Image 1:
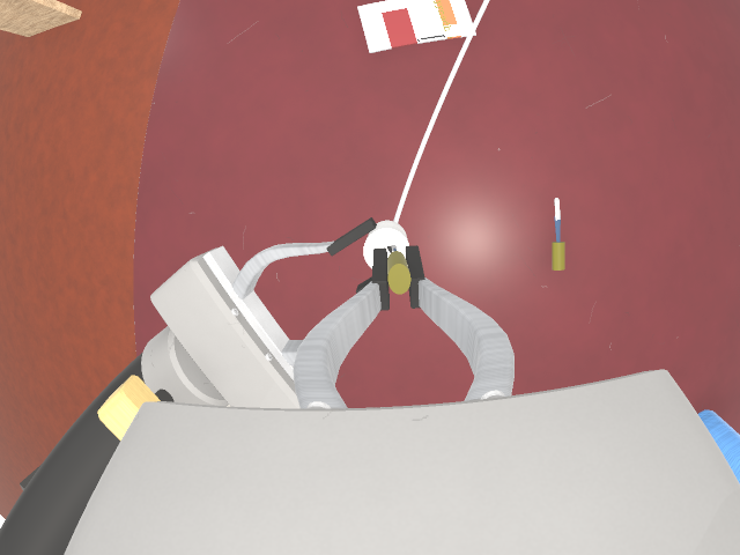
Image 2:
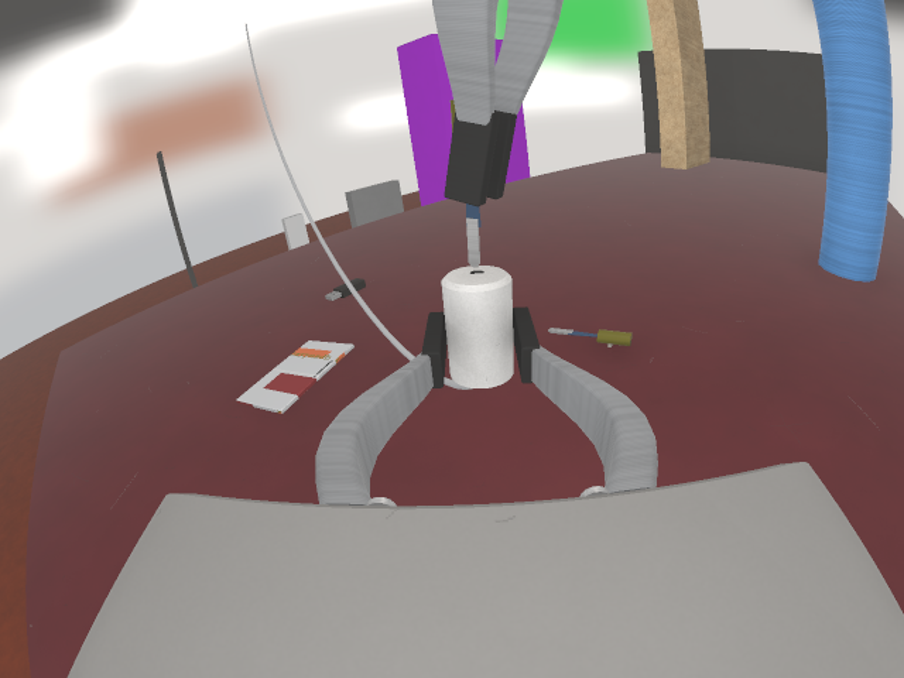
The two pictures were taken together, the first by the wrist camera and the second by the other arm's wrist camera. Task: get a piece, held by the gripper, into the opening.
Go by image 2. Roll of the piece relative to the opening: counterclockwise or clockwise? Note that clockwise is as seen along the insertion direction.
Clockwise
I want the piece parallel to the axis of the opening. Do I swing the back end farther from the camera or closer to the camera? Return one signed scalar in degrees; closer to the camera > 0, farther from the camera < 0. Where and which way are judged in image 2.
1.1
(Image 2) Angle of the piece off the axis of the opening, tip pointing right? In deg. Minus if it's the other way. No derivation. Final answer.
-1.0
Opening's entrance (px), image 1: (391, 249)
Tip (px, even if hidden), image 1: (393, 247)
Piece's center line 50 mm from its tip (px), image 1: (398, 273)
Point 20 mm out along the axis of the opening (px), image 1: (391, 258)
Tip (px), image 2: (475, 266)
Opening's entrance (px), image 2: (477, 272)
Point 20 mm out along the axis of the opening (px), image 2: (473, 215)
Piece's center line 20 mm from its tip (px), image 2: (472, 210)
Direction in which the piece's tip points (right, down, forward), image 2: [0.06, 0.90, 0.44]
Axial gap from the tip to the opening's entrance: 1 mm
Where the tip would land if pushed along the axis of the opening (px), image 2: (475, 270)
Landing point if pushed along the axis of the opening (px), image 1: (393, 247)
